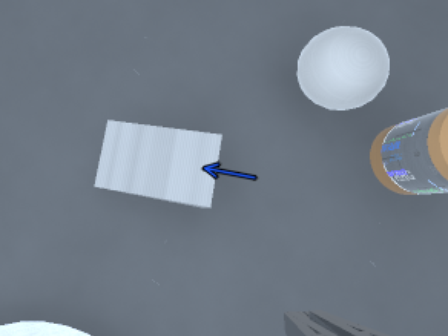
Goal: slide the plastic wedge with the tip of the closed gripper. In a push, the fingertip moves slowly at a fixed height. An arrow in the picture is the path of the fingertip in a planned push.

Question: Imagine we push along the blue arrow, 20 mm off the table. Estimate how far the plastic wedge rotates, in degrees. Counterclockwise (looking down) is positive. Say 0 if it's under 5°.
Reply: 0
